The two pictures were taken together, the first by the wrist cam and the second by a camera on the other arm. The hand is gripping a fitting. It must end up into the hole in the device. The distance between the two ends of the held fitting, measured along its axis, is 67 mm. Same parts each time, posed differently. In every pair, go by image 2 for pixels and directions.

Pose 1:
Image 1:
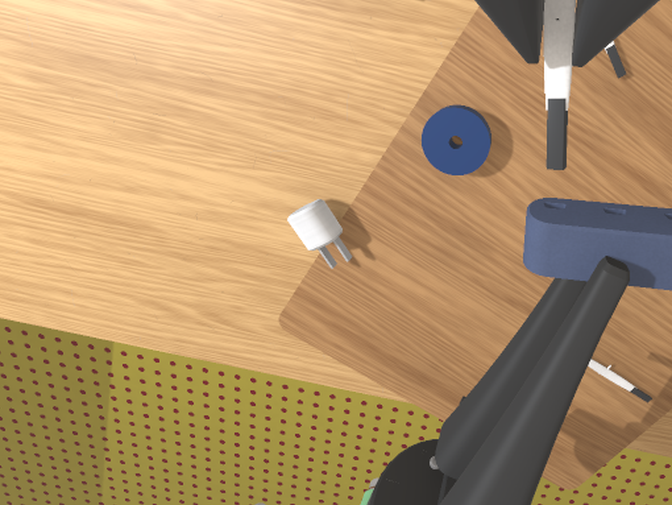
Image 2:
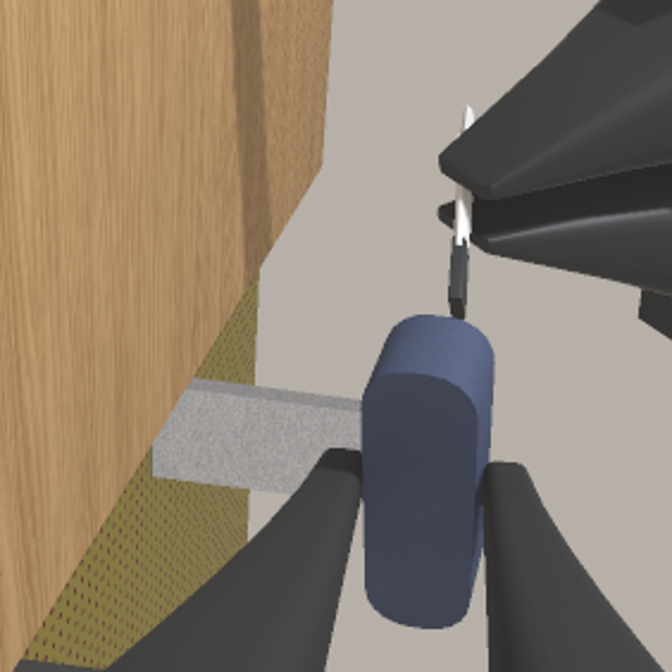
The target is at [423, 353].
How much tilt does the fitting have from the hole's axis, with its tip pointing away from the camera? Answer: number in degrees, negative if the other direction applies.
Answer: +2
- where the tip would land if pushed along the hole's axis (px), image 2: [442, 351]

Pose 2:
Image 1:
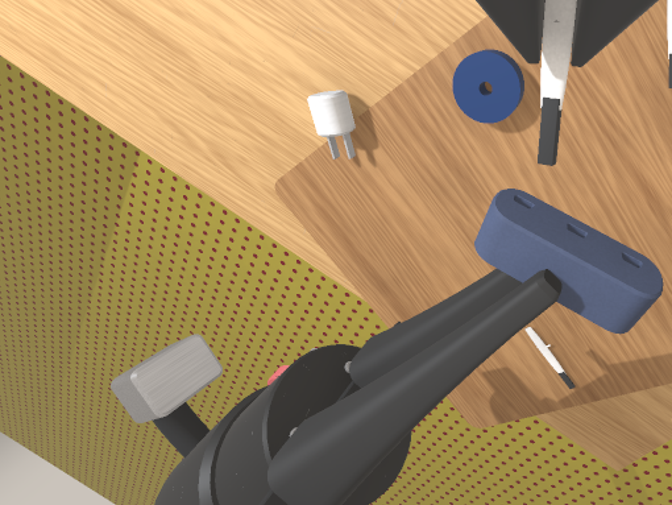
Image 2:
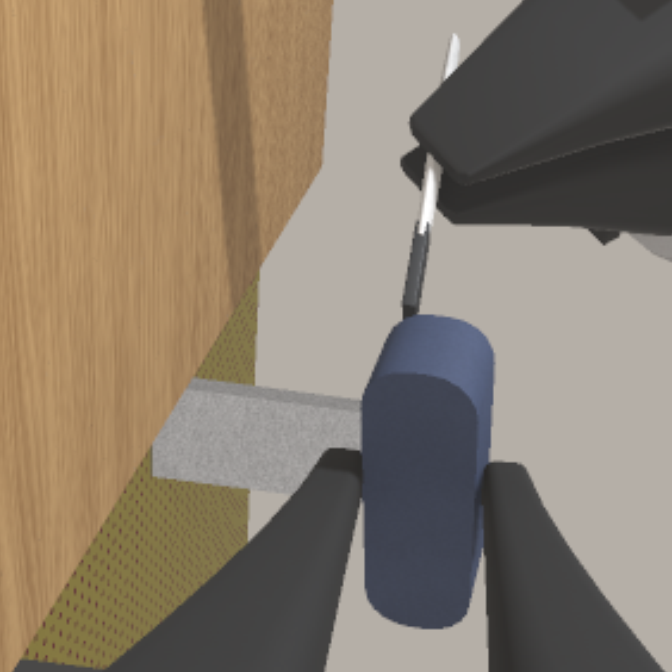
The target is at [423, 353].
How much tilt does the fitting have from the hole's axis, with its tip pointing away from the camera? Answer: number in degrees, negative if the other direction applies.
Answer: +18
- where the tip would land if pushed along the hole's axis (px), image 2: [393, 353]

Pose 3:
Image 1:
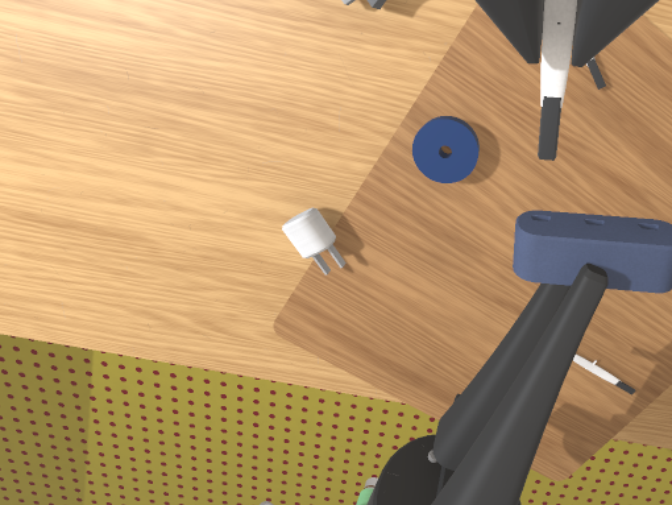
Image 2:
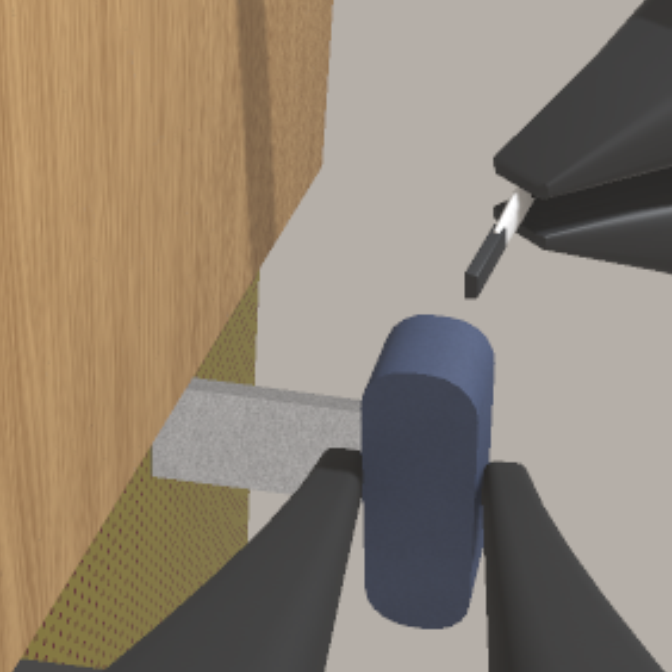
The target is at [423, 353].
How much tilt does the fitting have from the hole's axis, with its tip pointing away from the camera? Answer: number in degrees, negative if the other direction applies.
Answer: +2
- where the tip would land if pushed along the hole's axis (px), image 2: [447, 356]

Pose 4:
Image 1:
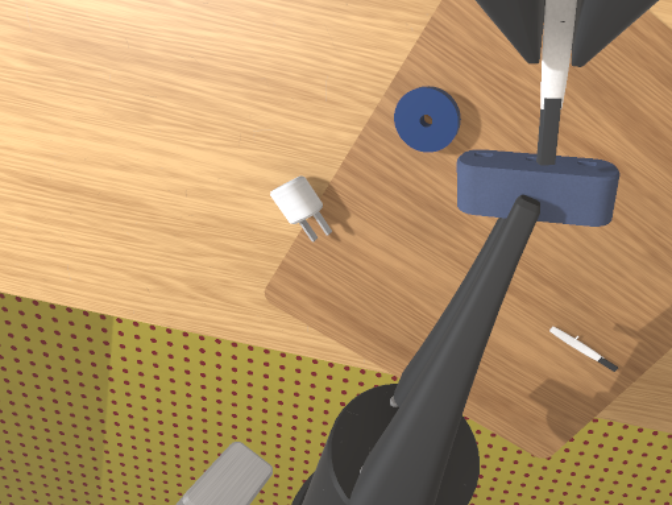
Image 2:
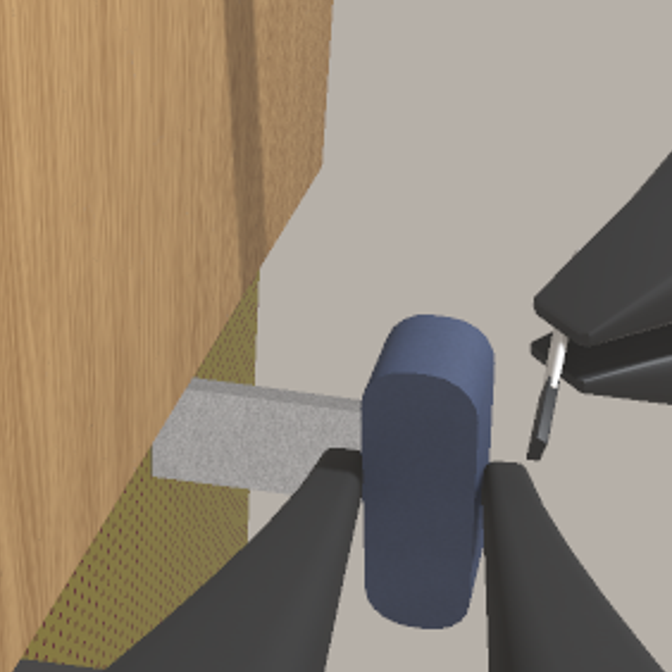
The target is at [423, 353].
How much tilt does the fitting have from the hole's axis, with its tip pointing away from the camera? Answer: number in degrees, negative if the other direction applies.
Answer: 0
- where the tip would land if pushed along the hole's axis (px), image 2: [532, 472]

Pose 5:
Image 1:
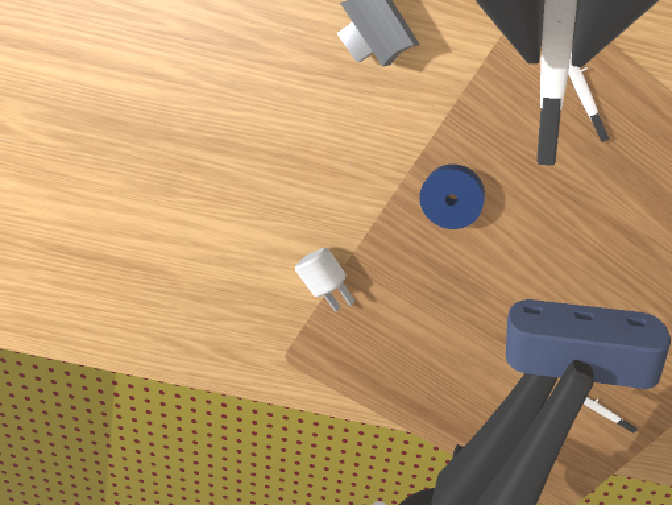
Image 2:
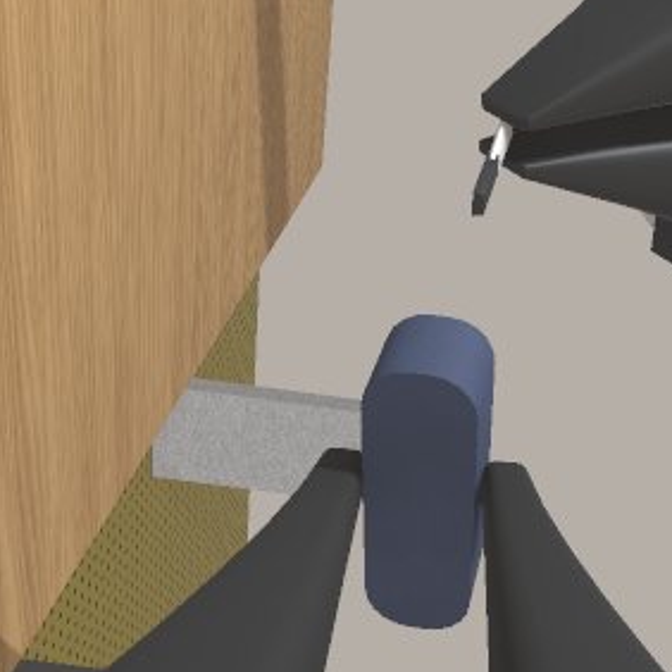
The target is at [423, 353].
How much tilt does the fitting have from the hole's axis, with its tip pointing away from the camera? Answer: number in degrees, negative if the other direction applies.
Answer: 0
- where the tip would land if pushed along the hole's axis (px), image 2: [423, 353]

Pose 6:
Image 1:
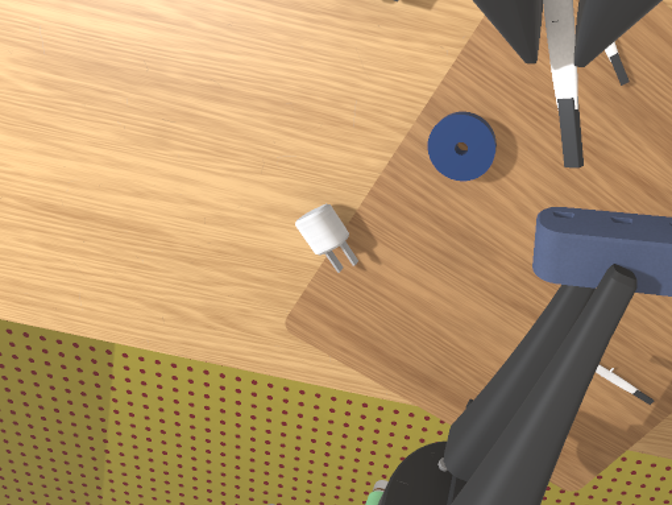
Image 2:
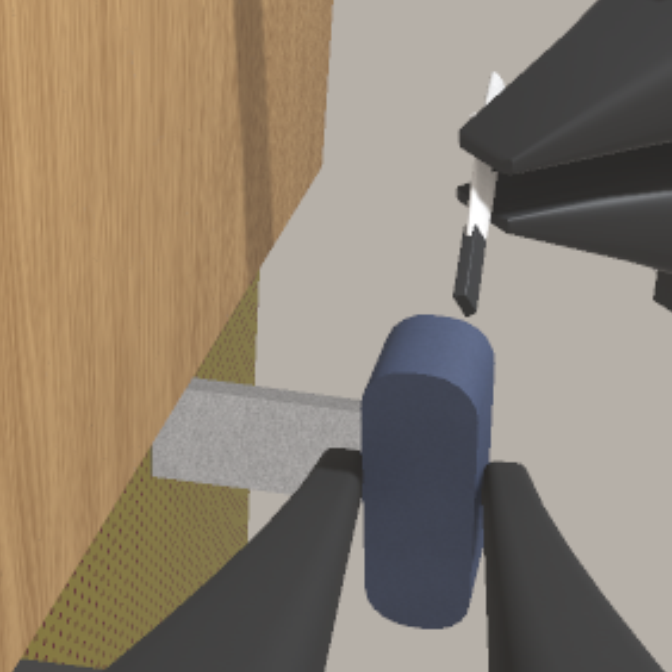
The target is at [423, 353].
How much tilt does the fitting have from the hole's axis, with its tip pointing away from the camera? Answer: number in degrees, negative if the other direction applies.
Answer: +10
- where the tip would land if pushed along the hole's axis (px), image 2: [446, 361]
